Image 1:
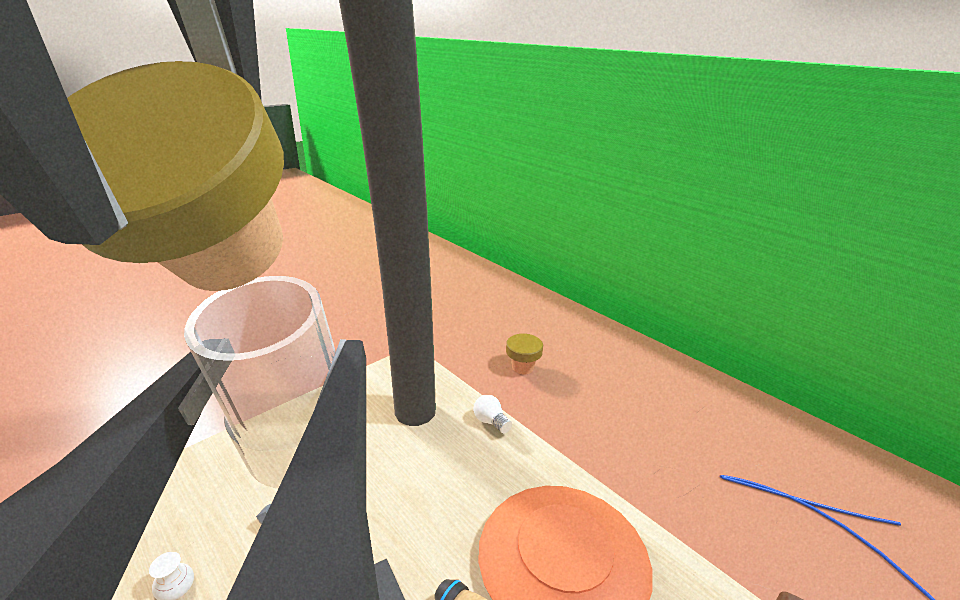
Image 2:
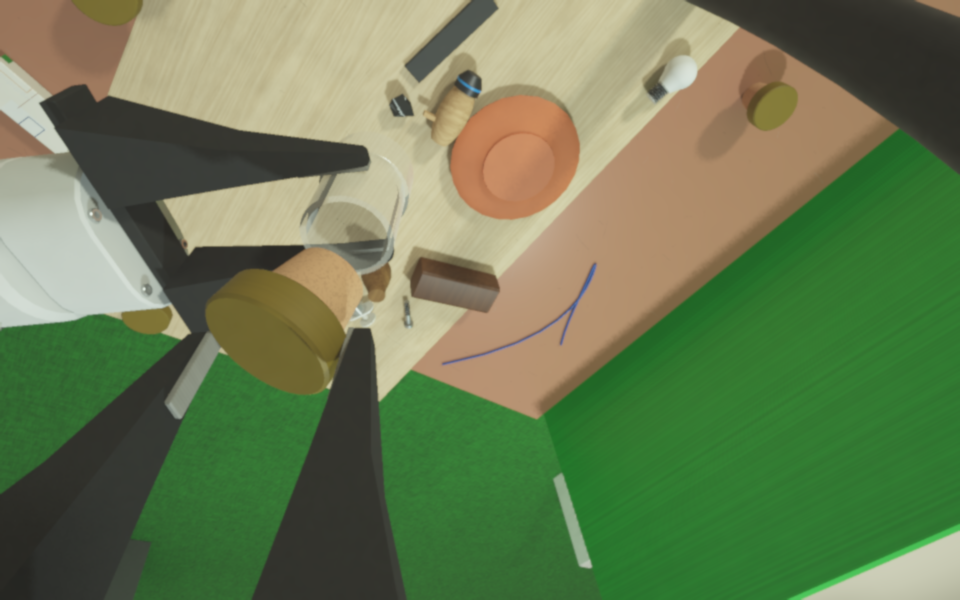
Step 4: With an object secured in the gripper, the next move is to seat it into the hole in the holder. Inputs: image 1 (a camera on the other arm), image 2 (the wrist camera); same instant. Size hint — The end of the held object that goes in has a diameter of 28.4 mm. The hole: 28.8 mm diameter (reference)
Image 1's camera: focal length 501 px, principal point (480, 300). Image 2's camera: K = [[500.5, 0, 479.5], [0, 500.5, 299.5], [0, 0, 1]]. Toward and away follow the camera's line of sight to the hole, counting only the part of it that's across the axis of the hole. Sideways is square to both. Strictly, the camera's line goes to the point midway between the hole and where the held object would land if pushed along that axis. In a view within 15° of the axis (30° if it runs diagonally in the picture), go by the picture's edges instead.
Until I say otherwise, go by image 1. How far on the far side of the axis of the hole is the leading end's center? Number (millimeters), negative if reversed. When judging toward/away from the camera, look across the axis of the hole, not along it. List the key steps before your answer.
Image 1: leading end at (229, 246), hole at (254, 313)
Image 2: leading end at (330, 277), hole at (347, 237)
Let g be the gap along the axis, d the offset away from image 1's camera, and s the offset to the right in image 1
s ≈ 0.4 mm
In image 1 it looks 16.2 mm out along the axis: 0.81 g + 0.58 d = 16.2
In image 2 it looks 14.1 mm out along the axis: 0.59 g - 0.74 d + 0.34 s = 14.1
Solving: g = 21.3 mm, d = -1.9 mm
Answer: -1.9
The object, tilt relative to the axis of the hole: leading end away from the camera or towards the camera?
Away
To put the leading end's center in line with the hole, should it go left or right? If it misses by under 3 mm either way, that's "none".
none
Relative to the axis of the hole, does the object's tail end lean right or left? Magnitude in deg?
10° left
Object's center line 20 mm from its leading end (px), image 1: (183, 184)
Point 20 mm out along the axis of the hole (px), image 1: (228, 248)
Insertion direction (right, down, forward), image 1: [0.02, 0.78, 0.63]
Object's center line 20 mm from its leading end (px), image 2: (293, 318)
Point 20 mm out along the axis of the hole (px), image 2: (334, 271)
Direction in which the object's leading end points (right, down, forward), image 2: [0.35, -0.64, 0.68]
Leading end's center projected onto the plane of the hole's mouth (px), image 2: (344, 241)
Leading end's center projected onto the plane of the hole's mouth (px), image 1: (258, 317)
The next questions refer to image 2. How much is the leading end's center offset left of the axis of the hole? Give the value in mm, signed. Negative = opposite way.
0.5
